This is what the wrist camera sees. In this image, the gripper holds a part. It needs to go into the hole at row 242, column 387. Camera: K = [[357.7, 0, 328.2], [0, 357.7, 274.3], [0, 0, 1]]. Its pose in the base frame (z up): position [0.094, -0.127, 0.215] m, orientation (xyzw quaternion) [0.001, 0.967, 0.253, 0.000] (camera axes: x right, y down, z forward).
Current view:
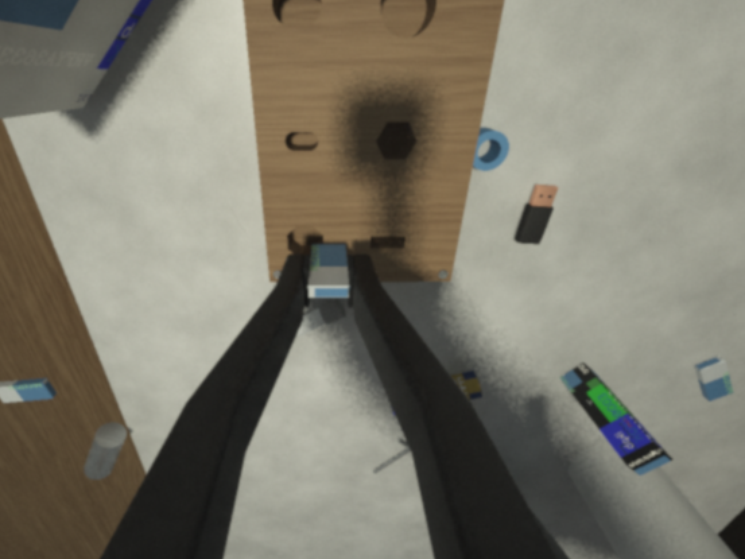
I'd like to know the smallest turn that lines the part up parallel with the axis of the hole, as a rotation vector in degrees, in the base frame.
[0, 0, 0]
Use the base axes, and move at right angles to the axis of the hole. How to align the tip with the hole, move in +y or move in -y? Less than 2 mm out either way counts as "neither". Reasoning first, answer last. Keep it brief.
Move right ≈ 32.4 mm, along [-0.98, -0.19, 0.00]
Move away from the camera ≈ 5.2 mm, along [-0.19, 0.98, 0.00]
y: 32.4 × -0.19 + 5.2 × 0.98 = -1.1 mm
So: neither
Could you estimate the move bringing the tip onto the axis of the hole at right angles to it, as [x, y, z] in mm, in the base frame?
[-32.8, -1.2, 0.0]
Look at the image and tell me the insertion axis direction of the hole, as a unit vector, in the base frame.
[0.00, 0.00, -1.00]
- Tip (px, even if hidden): (328, 248)
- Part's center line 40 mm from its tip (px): (328, 287)
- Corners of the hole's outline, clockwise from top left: (370, 236), (405, 236), (404, 248), (370, 248)
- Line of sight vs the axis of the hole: 26°
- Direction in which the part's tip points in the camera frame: [0.00, -0.49, 0.87]
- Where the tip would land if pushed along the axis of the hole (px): (328, 244)
